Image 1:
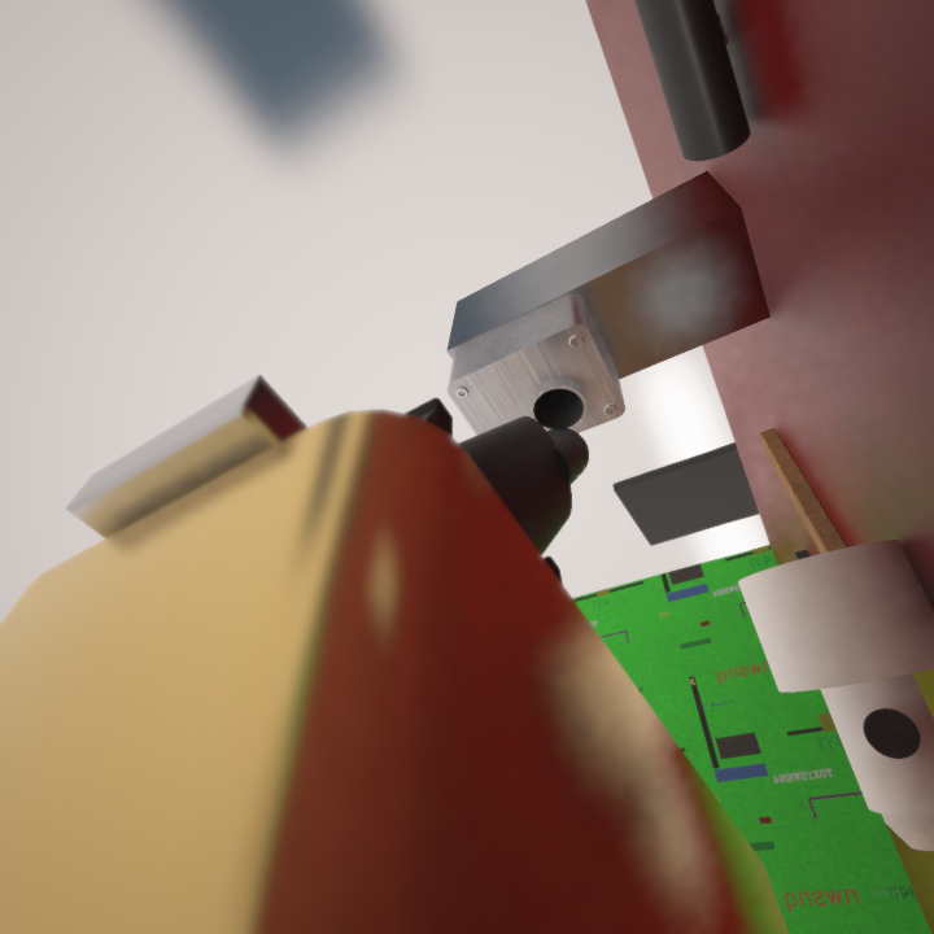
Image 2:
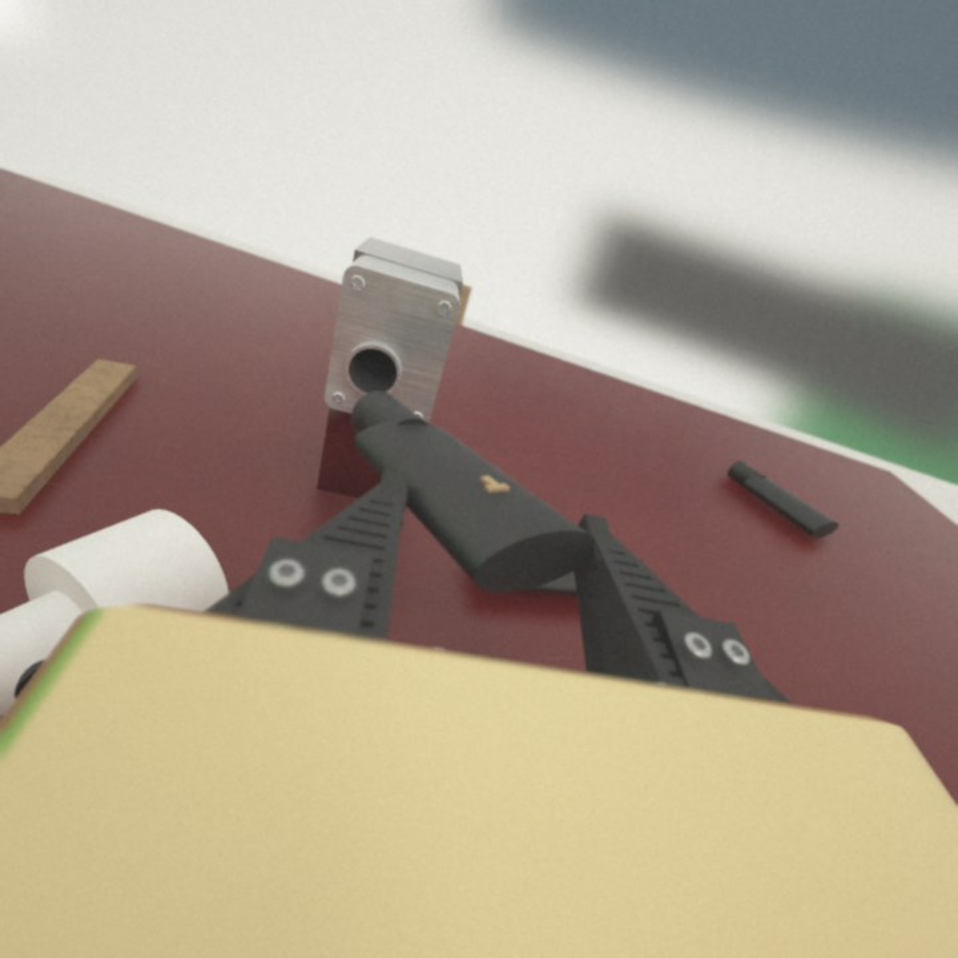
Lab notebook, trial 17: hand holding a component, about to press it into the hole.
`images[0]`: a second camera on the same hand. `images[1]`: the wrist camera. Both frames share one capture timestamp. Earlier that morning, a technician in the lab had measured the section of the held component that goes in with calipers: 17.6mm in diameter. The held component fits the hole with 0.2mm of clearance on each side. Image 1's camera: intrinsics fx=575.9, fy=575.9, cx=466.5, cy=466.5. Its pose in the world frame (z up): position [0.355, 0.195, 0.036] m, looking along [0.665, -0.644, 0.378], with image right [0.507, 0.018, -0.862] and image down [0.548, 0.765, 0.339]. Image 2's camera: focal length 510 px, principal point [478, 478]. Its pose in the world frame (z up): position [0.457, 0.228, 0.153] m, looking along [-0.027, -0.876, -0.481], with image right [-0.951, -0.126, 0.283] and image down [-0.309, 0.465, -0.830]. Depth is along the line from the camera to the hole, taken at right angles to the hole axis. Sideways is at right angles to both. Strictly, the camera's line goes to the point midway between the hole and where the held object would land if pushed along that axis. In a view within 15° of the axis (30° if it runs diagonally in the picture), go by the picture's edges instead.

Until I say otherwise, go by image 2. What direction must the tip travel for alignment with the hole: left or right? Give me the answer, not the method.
Left
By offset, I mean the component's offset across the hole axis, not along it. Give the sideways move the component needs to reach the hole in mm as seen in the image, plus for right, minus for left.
-5.3 mm
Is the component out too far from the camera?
Yes
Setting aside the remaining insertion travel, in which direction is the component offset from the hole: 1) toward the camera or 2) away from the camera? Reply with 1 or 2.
2
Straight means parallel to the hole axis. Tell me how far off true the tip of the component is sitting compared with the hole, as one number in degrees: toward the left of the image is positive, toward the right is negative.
30°
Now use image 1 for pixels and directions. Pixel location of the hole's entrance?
[558, 409]
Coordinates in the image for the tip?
[562, 453]
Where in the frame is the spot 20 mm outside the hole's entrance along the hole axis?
[560, 442]
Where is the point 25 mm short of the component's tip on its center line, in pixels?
[539, 472]
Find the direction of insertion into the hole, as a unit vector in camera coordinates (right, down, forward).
[0.08, -0.65, 0.76]
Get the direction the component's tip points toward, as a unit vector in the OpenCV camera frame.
[0.42, -0.24, 0.88]
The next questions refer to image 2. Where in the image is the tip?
[374, 414]
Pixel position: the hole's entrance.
[373, 372]
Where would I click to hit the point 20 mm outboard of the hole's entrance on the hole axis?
[366, 391]
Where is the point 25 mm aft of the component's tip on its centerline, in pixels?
[409, 445]
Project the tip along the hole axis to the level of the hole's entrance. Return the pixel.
[384, 380]
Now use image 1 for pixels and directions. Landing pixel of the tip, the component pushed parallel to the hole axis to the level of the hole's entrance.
[558, 397]
